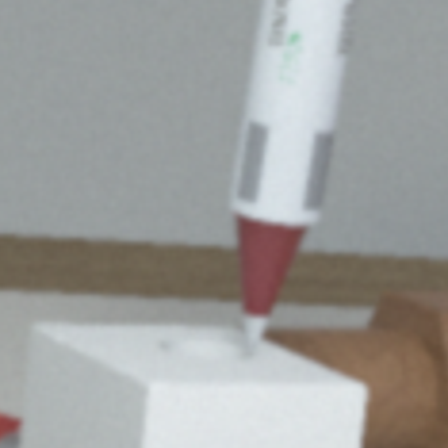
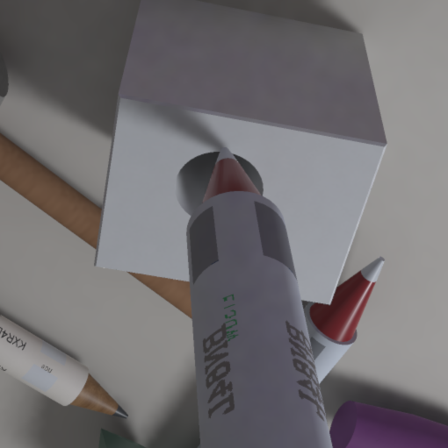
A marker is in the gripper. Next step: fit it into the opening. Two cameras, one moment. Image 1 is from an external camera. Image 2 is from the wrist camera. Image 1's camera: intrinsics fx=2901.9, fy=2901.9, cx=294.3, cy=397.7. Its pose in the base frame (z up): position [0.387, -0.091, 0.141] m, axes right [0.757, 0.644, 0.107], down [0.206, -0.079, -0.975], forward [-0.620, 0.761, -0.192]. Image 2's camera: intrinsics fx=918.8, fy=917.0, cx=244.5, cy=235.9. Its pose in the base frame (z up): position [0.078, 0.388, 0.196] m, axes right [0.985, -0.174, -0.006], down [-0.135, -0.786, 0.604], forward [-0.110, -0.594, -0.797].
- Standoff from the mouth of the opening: 0.2 mm
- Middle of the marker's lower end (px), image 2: x=224, y=151
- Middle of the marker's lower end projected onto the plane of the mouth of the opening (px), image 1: x=250, y=349
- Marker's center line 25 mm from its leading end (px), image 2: x=235, y=230
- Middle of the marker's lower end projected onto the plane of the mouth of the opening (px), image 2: x=224, y=150
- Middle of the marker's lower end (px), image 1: x=250, y=348
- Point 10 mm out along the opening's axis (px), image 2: x=217, y=219
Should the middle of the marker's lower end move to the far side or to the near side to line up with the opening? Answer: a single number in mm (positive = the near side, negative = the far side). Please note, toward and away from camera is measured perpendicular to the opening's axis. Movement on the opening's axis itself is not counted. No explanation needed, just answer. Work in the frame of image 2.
-8.9
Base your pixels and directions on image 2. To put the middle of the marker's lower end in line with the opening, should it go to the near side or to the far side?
Far side
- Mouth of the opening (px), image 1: x=207, y=349
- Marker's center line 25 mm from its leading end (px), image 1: x=273, y=213
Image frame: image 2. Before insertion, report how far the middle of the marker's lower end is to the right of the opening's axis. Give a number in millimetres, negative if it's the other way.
+0.8
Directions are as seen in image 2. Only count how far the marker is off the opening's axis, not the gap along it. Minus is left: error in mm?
0.8 mm
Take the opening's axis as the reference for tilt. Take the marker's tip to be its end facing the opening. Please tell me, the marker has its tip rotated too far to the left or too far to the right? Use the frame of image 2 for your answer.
Too far to the left.
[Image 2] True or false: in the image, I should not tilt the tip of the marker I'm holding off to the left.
True
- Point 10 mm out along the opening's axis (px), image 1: x=212, y=294
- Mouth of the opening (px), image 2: x=219, y=189
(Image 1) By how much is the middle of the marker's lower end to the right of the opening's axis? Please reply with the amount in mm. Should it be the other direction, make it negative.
+7.6
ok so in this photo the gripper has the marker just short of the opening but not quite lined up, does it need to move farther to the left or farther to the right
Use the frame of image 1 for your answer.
farther to the left
